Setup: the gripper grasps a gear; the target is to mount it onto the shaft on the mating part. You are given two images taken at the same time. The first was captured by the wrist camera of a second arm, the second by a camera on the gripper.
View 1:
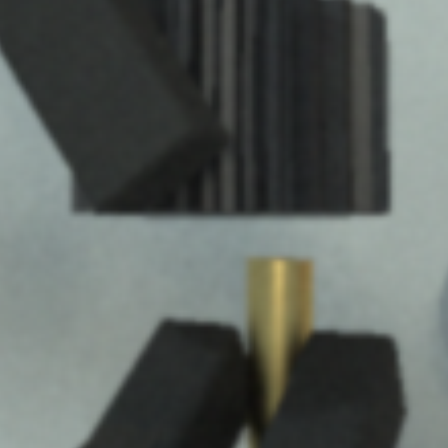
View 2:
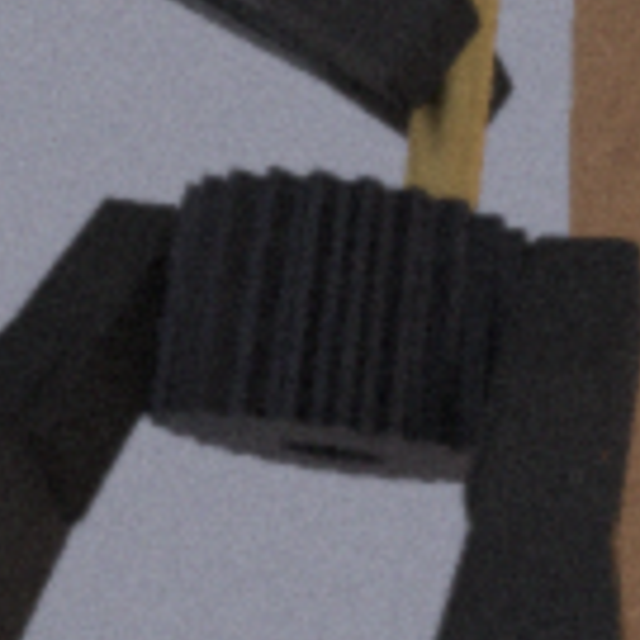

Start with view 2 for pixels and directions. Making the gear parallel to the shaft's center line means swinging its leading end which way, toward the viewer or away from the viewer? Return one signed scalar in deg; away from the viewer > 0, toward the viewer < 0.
-3

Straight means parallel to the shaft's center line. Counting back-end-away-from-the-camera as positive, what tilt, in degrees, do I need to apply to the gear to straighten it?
3 degrees

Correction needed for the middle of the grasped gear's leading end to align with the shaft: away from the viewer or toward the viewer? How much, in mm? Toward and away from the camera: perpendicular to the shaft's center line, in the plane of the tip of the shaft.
Away, 1.3 mm

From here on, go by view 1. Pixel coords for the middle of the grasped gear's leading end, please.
(231, 215)

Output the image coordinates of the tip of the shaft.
(280, 258)

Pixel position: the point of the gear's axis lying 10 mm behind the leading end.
(230, 114)

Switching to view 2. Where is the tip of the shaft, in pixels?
(440, 202)

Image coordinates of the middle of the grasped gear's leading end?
(359, 233)

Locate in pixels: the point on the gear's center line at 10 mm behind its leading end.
(346, 342)

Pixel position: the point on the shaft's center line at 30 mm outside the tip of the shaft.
(412, 533)

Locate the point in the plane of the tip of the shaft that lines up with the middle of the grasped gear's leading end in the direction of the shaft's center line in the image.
(365, 187)

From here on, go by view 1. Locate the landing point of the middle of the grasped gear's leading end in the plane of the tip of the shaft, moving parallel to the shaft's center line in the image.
(230, 258)

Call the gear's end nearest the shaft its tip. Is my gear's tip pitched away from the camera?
No.

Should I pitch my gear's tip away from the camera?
Yes.
